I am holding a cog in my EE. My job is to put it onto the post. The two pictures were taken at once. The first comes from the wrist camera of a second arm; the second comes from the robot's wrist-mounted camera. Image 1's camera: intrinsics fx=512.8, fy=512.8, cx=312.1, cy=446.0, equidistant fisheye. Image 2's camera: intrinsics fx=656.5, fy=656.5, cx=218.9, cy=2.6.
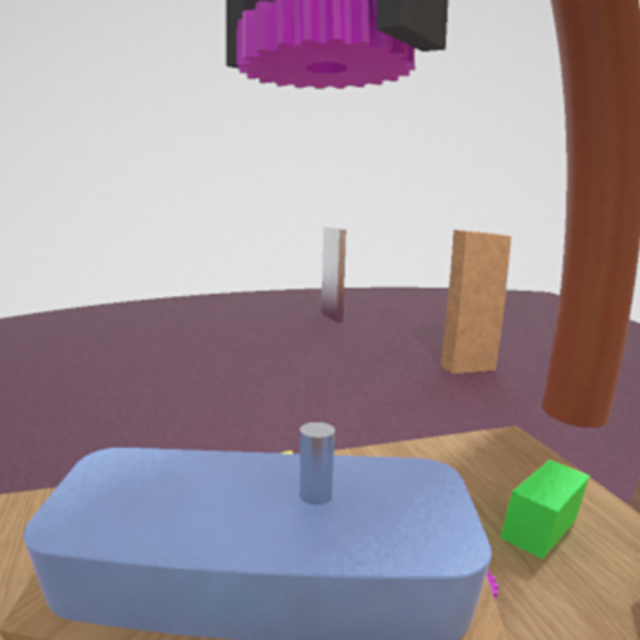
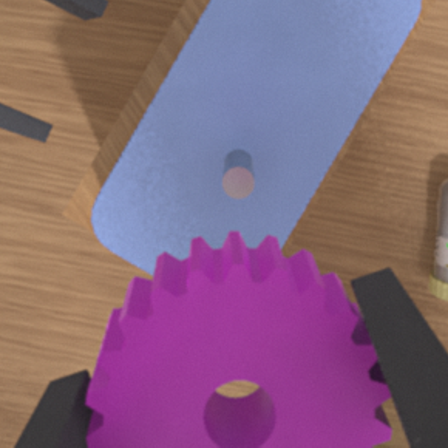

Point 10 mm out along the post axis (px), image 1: (318, 393)
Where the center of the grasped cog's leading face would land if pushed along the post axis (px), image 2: (238, 183)
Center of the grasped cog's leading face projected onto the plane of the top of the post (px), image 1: (317, 429)
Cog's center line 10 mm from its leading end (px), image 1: (326, 30)
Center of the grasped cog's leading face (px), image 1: (326, 68)
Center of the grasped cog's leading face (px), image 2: (235, 365)
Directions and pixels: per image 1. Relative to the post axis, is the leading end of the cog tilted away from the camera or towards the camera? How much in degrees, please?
Towards, 3°
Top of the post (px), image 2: (238, 183)
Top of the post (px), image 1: (317, 429)
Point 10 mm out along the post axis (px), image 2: (238, 194)
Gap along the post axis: 90.0 mm
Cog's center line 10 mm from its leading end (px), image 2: (239, 408)
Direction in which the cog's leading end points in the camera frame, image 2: [-0.02, -0.02, 1.00]
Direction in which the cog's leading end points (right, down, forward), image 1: [0.01, 0.91, 0.41]
